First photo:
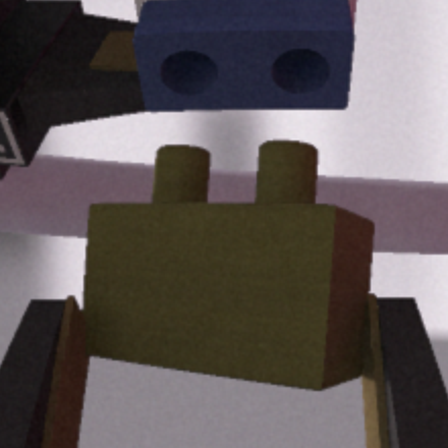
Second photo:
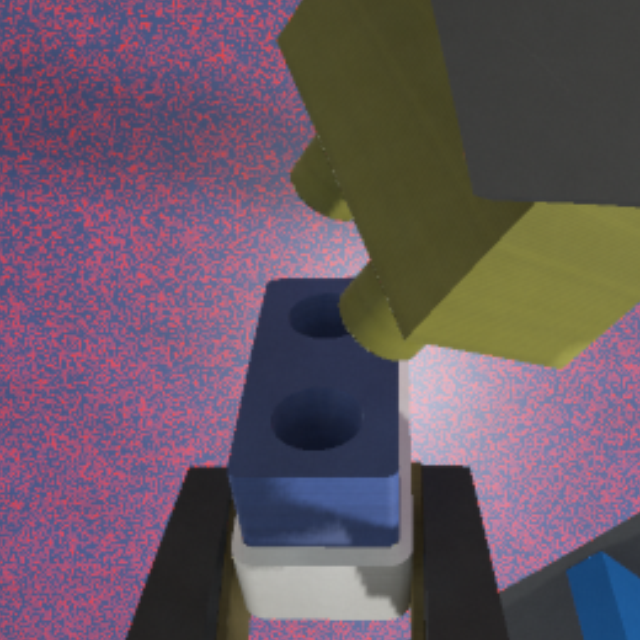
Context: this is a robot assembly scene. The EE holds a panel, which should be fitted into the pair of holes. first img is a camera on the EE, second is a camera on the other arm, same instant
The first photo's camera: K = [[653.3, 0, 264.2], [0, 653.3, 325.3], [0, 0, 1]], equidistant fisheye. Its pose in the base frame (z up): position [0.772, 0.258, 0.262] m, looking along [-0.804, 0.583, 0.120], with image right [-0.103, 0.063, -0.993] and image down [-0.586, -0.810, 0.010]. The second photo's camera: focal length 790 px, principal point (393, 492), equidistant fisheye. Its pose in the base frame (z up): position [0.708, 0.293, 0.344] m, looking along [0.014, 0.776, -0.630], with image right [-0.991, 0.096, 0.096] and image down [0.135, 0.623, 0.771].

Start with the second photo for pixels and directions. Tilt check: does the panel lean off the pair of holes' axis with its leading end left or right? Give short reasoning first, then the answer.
Leading end at (348, 256)
10 mm back along its center line: (406, 184)
If it were straight, that would be at (344, 164)
The difference has a component of 60.2 px right
At about 10.94 px/mm, that's 60.2 / 10.94 = 5.5 mm
Its rear end leans asin(5.5 / 10) = 33° that way, so its leading end points left
Answer: left
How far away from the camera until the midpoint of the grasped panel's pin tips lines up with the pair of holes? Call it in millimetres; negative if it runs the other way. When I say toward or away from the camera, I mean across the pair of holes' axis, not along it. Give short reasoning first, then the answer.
The second photo: leading end at (348, 256), pair of holes at (323, 362)
The first photo: leading end at (234, 147), pair of holes at (244, 72)
Let g be the gap along the axis, d the offset away from the second photo's camera, and s the offset to the right in the second photo
s ≈ 3.3 mm
In the second photo it looks 10.3 mm out along the axis: 0.78 g + 0.62 d - 0.01 s = 10.3
In the first photo it looks -1.1 mm across the axis (right is positive): 0.99 d + 0.16 s = -1.1
Solving: g = 14.6 mm, d = -1.6 mm
Answer: 1.6
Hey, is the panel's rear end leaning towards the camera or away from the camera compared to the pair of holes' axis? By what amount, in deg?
towards, 9°
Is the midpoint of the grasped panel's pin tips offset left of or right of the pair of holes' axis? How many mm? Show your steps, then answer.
Leading end at (348, 256), pair of holes at (323, 362)
Gap along the axis ≈ 14.5 mm
Pushed straight in, it lands at (353, 369)
Its miss has a component of 29.6 px right
Scale that way ≈ 9.04 px/mm
Offset = 29.6 / 9.04 = 3.3 mm
Answer: right, 3.3 mm
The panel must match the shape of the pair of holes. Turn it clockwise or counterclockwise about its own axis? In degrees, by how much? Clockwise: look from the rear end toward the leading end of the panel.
clockwise, 24°
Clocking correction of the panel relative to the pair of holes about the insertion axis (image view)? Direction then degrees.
CW 24 deg
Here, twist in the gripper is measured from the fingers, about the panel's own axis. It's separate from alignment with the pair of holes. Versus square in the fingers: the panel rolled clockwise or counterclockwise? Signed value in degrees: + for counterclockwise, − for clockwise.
25
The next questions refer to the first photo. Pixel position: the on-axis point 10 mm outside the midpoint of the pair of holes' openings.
(243, 111)
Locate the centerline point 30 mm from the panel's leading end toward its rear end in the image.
(219, 342)
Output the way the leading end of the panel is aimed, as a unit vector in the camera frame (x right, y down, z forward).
[0.07, -1.00, -0.07]
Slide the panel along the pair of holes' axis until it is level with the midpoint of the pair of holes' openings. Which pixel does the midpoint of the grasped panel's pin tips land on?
(237, 88)
